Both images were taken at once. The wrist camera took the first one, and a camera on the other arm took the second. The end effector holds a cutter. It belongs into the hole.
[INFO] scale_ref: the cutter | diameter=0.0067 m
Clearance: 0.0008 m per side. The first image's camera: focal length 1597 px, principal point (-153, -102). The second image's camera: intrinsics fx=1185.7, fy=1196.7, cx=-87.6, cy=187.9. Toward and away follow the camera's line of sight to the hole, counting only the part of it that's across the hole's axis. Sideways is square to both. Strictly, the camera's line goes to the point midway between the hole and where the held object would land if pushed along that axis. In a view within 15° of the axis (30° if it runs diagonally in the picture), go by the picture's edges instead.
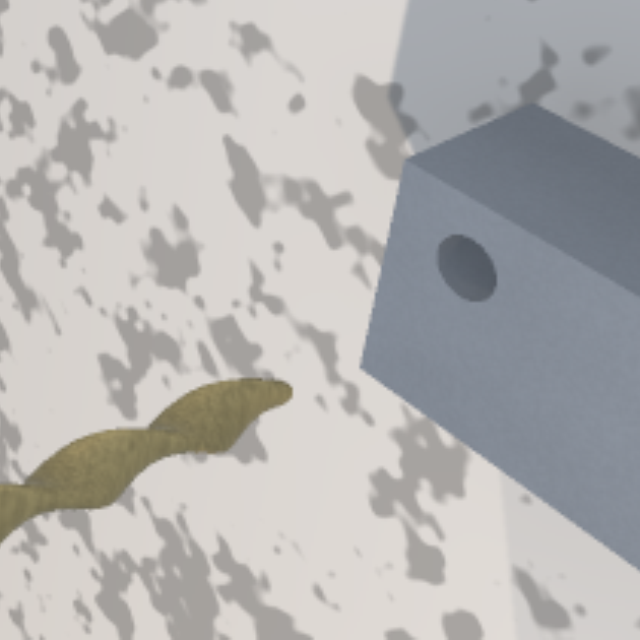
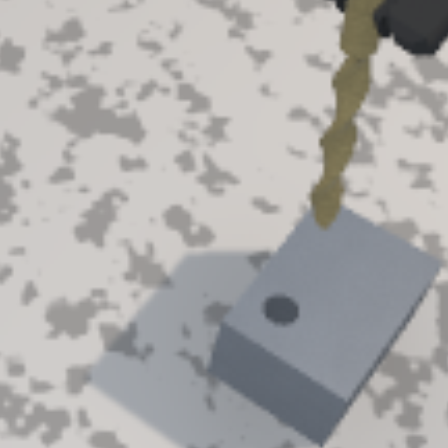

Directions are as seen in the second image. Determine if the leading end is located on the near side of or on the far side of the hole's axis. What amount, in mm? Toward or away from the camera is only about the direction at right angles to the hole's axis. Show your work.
The second image: leading end at (321, 216), hole at (281, 309)
The first image: leading end at (270, 393), hole at (466, 268)
Let g be the gap along the axis, d the offset away from the second image's camera, and s the offset to the right in the second image
s ≈ 0.9 mm
In the second image it looks 21.0 mm out along the axis: 0.53 g + 0.85 d = 21.0
In the first image it looks 24.1 mm out along the axis: 0.69 g - 0.56 d + 0.47 s = 24.1
Solving: g = 36.1 mm, d = 2.2 mm
Answer: 2.2 mm to the far side
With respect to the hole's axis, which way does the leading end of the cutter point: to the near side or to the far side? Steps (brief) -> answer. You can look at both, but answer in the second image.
If it were straight, the cutter would be seen about 36° from end-on
It's seen about 39° from end-on
Its tail end leans 39 - 36 = 3° to the far side, so its leading end points to the near side
Answer: near side
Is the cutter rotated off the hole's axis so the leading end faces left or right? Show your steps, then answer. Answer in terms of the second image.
Leading end at (321, 216)
50 mm back along its center line: (359, 41)
If it were straight, that would be at (382, 56)
The difference has a component of 27.0 px left
At about 5.99 px/mm, that's 27.0 / 5.99 = 4.5 mm
Its tail end leans asin(4.5 / 50) = 5° that way, so its leading end points right
Answer: right
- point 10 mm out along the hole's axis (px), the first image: (412, 296)
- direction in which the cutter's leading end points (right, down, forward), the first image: [0.81, -0.12, 0.57]
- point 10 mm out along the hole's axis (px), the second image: (289, 287)
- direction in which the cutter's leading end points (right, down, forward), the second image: [0.13, 0.63, 0.76]
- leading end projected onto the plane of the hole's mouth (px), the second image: (287, 304)
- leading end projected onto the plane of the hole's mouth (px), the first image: (482, 281)
